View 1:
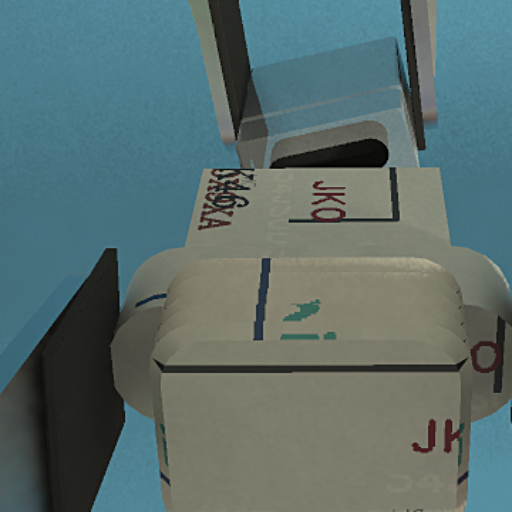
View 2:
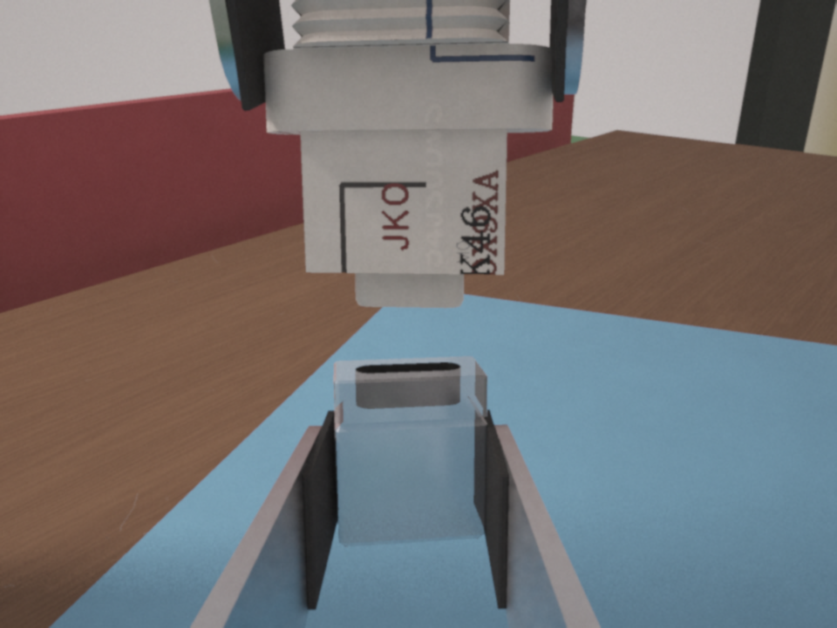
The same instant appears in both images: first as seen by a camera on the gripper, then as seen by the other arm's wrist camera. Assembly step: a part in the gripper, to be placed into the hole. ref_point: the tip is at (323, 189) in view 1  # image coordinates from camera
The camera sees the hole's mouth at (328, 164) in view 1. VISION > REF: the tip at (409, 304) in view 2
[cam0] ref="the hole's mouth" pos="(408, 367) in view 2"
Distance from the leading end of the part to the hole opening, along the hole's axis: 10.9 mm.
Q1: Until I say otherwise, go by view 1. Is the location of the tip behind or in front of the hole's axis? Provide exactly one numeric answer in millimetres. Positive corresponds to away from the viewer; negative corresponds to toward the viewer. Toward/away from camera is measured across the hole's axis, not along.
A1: -1.8
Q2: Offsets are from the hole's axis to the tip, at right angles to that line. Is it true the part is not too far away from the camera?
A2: Yes
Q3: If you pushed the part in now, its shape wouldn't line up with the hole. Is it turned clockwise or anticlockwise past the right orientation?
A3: It's turned clockwise past it.
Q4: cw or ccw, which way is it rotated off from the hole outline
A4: cw
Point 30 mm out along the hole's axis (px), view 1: (324, 282)
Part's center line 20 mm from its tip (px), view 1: (319, 273)
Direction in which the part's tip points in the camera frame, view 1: [0.02, -0.43, 0.90]
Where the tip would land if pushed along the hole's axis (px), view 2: (409, 371)
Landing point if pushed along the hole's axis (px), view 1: (324, 152)
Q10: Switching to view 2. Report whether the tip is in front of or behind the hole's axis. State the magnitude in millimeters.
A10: 1.9 mm in front
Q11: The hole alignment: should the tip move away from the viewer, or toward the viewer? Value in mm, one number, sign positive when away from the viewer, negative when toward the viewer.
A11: 1.9
